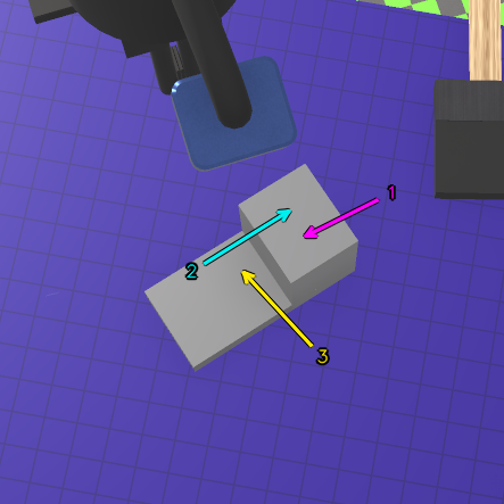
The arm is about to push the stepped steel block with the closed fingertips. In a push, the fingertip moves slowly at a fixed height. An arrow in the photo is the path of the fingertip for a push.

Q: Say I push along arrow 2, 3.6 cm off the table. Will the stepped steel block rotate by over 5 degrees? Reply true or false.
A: true
